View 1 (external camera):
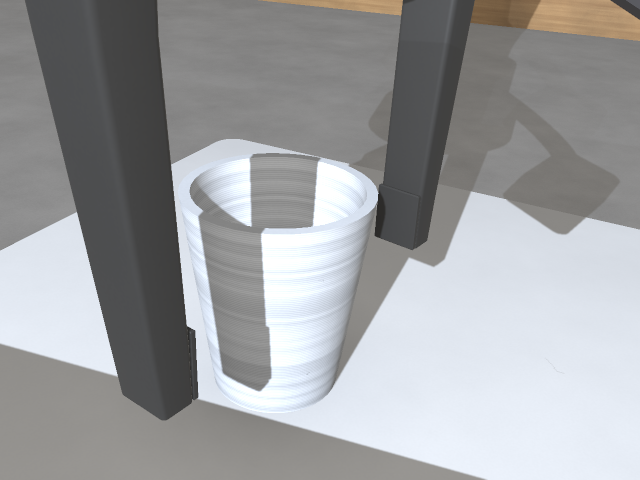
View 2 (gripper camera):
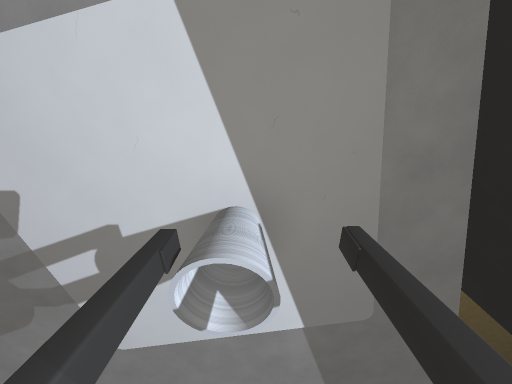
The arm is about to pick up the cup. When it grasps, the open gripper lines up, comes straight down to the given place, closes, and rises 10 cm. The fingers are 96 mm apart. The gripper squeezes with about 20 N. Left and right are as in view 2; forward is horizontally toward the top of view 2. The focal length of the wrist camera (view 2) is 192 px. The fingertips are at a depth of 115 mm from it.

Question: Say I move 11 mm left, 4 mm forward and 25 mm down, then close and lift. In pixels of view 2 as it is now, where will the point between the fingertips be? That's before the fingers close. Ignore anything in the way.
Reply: [242, 211]

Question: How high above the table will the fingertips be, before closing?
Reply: 25 mm

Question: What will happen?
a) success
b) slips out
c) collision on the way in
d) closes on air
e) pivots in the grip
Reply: b

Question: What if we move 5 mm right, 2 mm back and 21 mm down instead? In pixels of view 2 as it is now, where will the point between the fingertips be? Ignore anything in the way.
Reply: [266, 222]

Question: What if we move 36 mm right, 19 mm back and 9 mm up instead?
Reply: [319, 274]

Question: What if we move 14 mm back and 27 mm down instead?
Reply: [258, 230]

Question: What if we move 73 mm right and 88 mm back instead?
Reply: [351, 331]

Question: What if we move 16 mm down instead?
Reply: [259, 223]

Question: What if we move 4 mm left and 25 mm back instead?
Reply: [253, 269]
